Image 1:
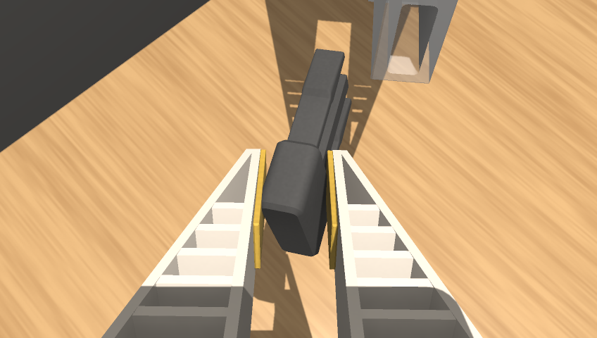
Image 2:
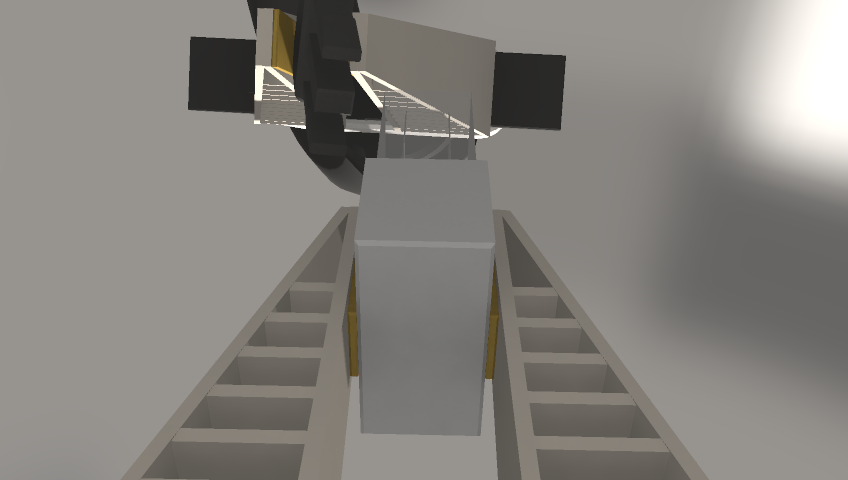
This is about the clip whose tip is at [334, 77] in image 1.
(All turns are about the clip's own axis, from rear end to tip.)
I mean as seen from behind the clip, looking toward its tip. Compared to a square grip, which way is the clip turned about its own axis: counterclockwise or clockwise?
Counterclockwise
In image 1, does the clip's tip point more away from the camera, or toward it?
Away
